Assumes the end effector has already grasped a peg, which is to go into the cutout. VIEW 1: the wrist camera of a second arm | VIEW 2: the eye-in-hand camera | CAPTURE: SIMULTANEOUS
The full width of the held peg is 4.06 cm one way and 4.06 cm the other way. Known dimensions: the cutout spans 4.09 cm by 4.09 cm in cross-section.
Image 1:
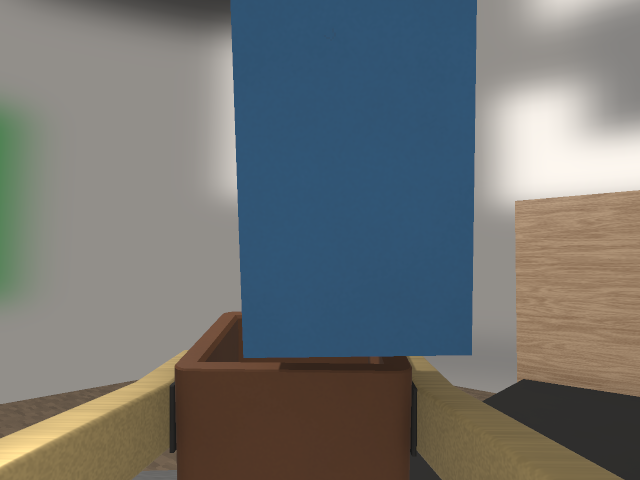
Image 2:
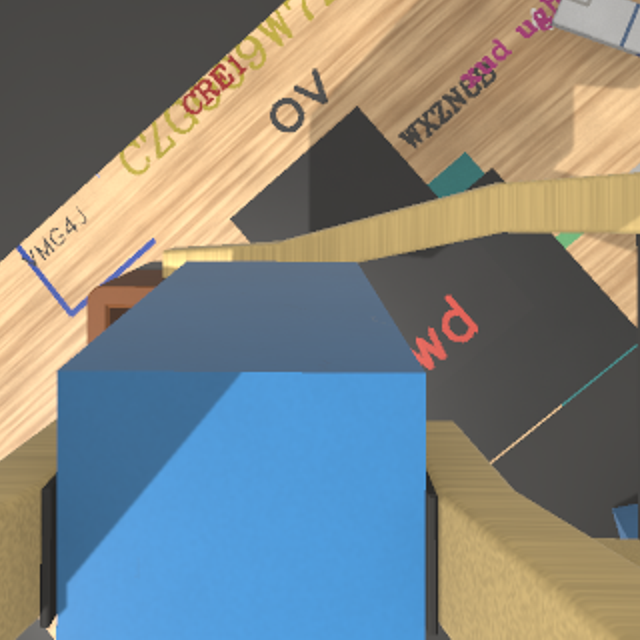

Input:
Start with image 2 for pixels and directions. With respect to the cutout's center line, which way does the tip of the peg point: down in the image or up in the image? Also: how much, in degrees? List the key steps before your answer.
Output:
Tip at (271, 346)
50 mm back along its center line: (263, 399)
If it were straight, that would be at (260, 393)
The difference has a component of 6.4 px down in the image
At about 5.47 px/mm, that's 6.4 / 5.47 = 1.2 mm
Its back end leans asin(1.2 / 50) = 1° that way, so its tip points up in the image
Answer: up, 1°
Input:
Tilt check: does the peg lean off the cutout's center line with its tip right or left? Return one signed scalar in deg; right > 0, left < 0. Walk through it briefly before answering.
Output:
Tip at (271, 346)
50 mm back along its center line: (263, 399)
If it were straight, that would be at (260, 393)
The difference has a component of 2.7 px right
At about 5.43 px/mm, that's 2.7 / 5.43 = 0.5 mm
Its back end leans asin(0.5 / 50) = 1° that way, so its tip points left
Answer: -1
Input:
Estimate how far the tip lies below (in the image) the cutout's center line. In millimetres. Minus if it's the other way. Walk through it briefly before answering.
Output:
Tip at (271, 346), cutout at (190, 391)
Gap along the axis ≈ 8.3 mm
Pushed straight in, it lands at (272, 340)
Its miss has a component of 51.5 px up in the image
Scale that way ≈ 4.06 px/mm
Offset = 51.5 / 4.06 = 12.7 mm
Answer: -12.7
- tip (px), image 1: (351, 325)
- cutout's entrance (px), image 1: (299, 335)
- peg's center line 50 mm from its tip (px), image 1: (348, 93)
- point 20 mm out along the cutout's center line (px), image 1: (299, 260)
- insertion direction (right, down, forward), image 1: [0.00, 1.00, 0.09]
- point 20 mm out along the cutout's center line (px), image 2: (179, 411)
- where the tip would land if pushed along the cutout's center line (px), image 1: (350, 361)
